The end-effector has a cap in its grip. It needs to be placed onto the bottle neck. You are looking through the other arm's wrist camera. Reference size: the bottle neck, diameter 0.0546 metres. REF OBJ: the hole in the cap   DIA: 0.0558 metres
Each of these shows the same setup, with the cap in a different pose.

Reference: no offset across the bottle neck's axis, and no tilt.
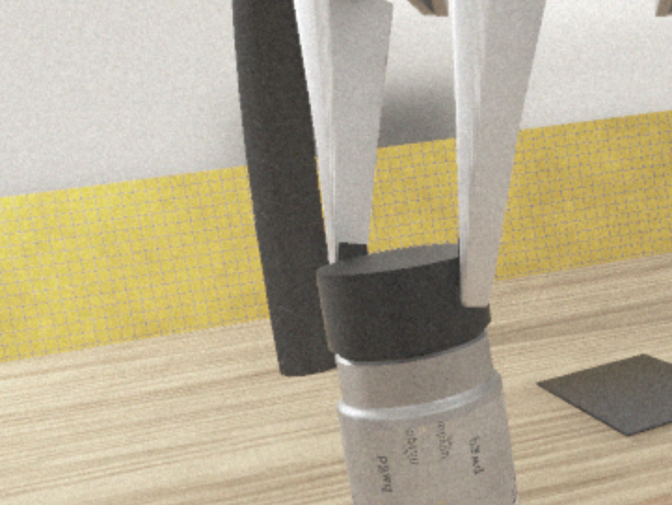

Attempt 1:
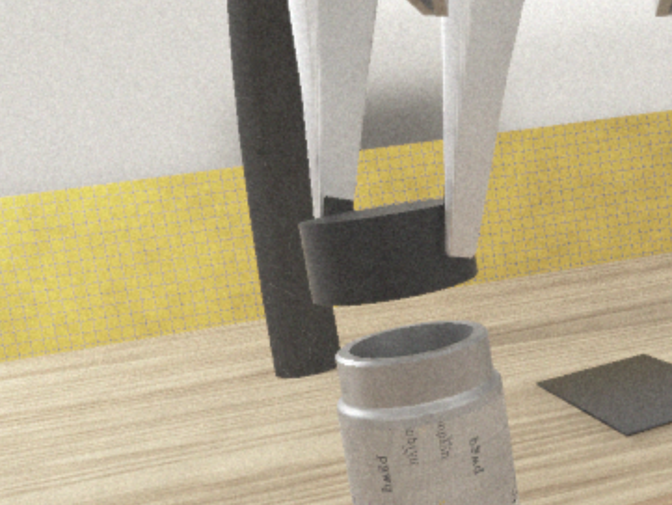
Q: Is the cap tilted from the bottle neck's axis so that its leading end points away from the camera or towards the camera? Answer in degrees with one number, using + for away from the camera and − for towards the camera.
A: 0
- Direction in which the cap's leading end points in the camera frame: [0.14, 0.98, 0.11]
